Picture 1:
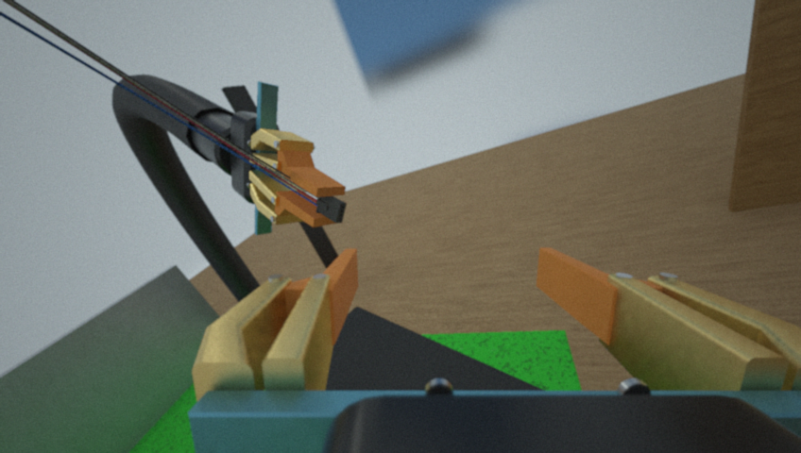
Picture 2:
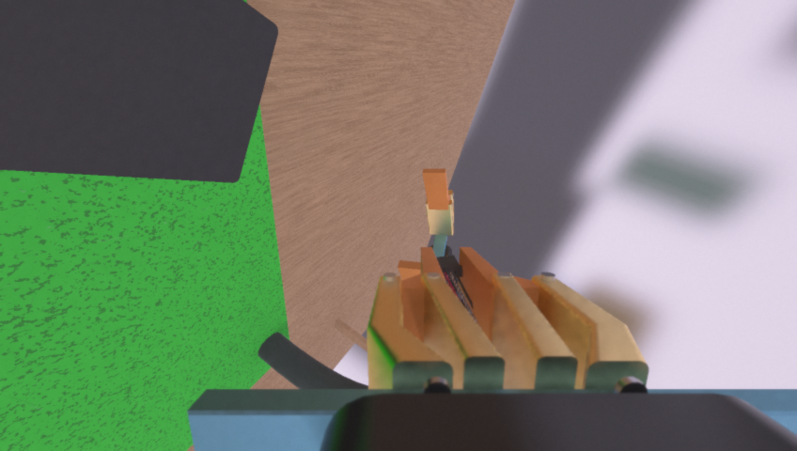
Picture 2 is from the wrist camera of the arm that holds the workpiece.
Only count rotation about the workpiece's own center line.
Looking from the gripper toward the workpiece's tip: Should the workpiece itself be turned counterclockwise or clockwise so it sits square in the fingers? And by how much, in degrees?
Clockwise, 8 degrees
